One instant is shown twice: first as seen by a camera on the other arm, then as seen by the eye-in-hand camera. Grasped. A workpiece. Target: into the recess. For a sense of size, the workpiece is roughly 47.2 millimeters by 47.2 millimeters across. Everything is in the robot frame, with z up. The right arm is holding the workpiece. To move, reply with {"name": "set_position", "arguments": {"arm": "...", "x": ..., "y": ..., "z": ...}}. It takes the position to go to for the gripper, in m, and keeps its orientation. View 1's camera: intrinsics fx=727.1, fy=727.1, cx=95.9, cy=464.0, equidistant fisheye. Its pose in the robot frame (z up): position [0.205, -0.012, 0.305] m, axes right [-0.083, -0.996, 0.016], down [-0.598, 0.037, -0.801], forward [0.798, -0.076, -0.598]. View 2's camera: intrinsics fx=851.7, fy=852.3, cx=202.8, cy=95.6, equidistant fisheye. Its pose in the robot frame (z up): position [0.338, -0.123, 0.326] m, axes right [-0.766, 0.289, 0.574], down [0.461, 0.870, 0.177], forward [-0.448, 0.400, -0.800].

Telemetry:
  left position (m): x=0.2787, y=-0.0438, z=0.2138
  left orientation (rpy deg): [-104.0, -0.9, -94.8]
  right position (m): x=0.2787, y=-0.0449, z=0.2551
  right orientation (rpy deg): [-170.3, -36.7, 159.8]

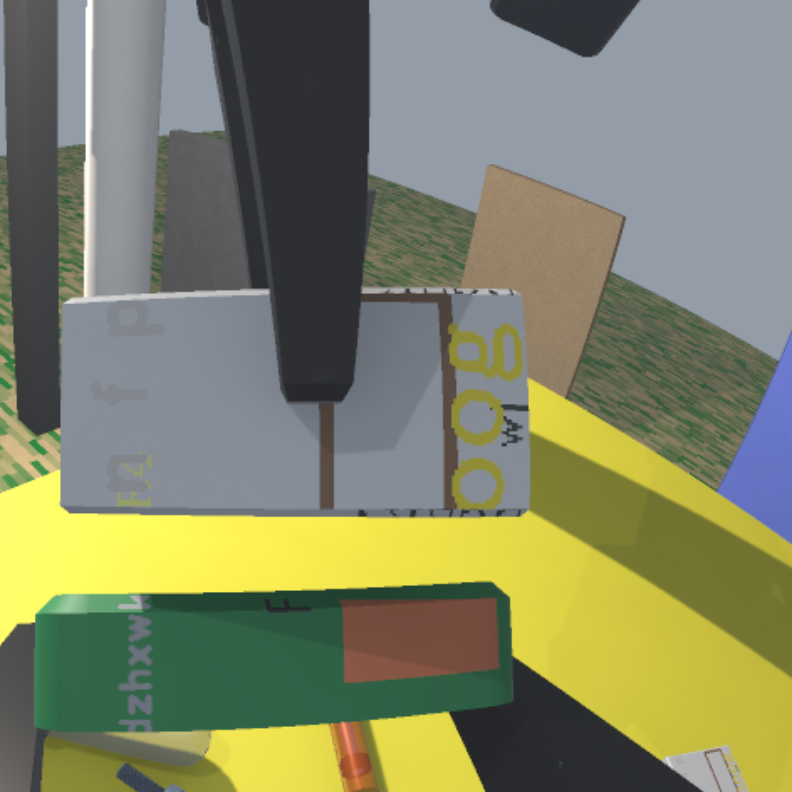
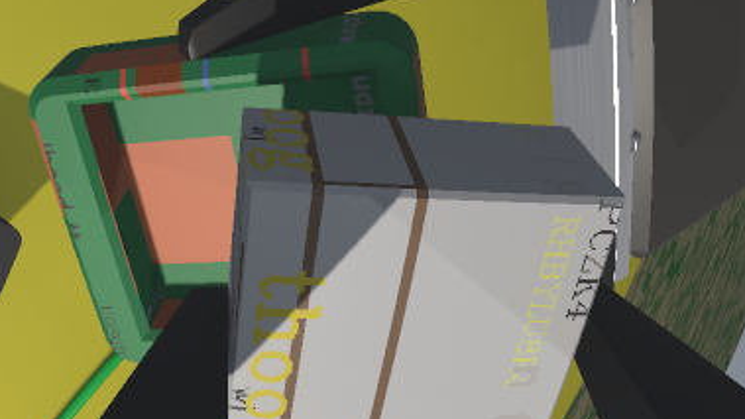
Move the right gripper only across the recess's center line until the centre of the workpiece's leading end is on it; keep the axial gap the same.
{"name": "set_position", "arguments": {"arm": "right", "x": 0.2941, "y": -0.0473, "z": 0.2361}}
